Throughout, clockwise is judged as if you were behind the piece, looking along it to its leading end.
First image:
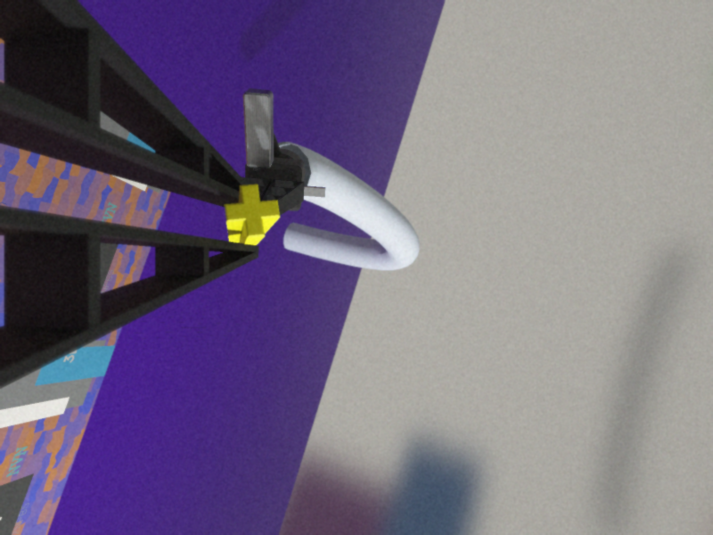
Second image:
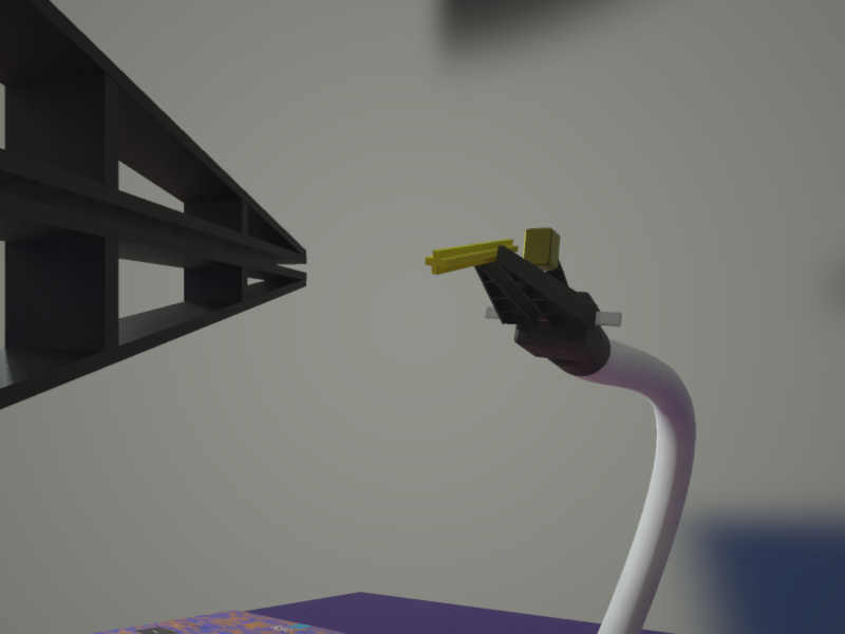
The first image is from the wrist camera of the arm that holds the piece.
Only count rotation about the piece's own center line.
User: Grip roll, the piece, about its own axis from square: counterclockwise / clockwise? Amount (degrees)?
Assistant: 8 deg counterclockwise
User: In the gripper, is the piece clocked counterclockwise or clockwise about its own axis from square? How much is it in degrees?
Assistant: 8 deg counterclockwise
